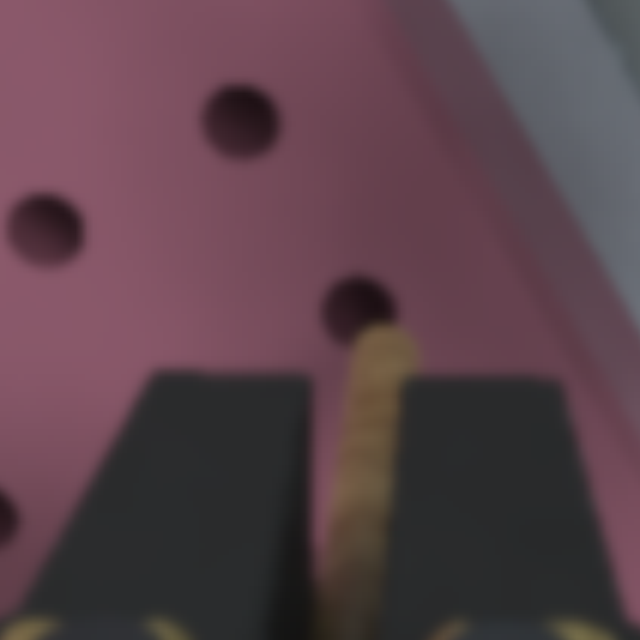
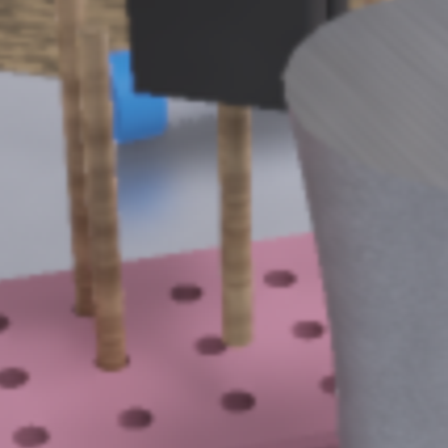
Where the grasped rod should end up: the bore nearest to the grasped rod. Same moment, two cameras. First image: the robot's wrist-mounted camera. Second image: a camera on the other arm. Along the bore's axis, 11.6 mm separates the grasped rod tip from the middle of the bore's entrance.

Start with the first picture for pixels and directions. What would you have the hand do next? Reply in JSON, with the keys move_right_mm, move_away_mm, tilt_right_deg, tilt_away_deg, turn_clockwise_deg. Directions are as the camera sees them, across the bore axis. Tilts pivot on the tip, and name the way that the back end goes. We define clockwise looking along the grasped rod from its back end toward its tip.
{"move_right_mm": -2.1, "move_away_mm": 1.1, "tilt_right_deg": 0, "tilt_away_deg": 0, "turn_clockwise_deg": 0}
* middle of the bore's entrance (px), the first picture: [359, 313]
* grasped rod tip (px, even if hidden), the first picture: [386, 355]
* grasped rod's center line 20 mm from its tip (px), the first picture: [374, 465]
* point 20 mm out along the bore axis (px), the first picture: [344, 411]
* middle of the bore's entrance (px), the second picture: [237, 401]
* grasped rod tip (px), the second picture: [237, 342]
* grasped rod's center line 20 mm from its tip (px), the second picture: [235, 214]
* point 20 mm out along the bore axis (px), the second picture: [235, 280]
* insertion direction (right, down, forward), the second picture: [0.01, 0.78, 0.62]
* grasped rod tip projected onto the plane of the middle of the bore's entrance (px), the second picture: [238, 411]
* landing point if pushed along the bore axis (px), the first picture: [392, 301]
